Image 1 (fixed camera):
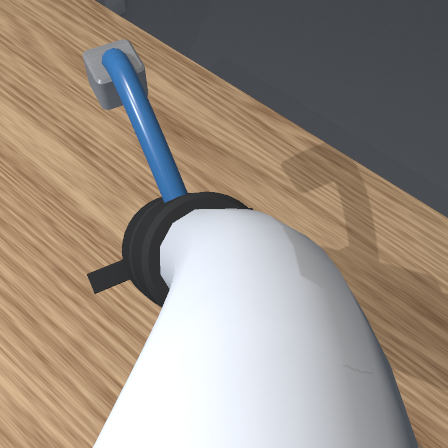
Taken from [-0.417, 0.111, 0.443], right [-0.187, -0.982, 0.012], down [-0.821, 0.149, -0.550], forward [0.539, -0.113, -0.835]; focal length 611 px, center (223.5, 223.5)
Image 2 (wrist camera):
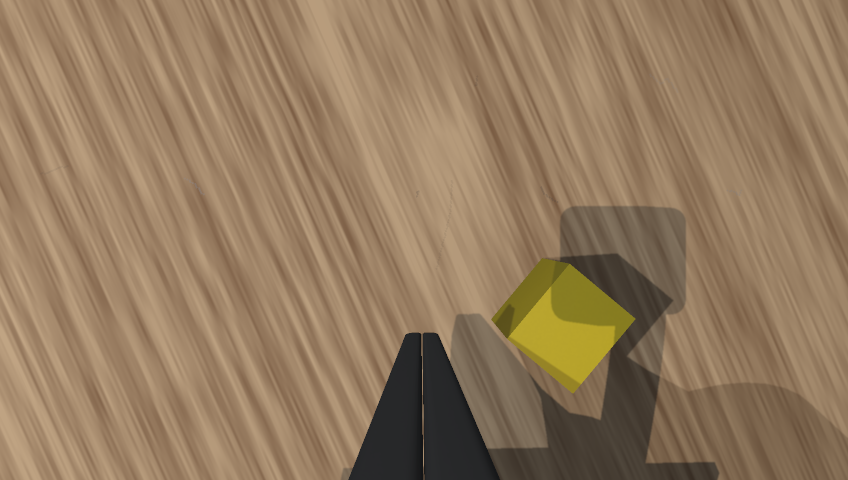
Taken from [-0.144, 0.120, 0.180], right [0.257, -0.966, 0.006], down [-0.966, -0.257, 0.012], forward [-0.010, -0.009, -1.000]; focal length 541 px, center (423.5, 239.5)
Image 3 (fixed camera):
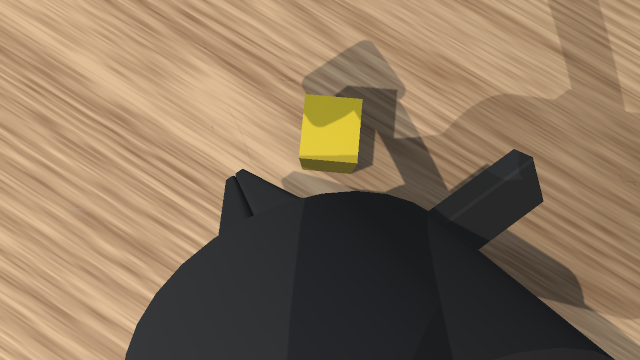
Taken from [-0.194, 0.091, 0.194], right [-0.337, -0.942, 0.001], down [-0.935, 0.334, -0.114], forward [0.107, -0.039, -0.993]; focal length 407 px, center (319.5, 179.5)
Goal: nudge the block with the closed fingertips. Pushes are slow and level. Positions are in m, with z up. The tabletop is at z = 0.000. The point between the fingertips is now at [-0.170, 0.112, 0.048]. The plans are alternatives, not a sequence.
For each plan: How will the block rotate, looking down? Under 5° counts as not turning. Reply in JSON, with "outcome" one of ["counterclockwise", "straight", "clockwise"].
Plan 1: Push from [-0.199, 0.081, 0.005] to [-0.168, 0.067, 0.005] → {"outcome": "counterclockwise"}
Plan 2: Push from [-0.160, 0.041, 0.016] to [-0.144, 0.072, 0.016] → {"outcome": "counterclockwise"}
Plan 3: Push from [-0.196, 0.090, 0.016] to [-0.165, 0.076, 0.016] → {"outcome": "straight"}
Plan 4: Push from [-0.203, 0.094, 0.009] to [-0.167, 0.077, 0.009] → {"outcome": "straight"}
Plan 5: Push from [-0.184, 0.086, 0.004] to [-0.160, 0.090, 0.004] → {"outcome": "clockwise"}
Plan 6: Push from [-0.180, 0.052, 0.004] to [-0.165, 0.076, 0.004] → {"outcome": "clockwise"}
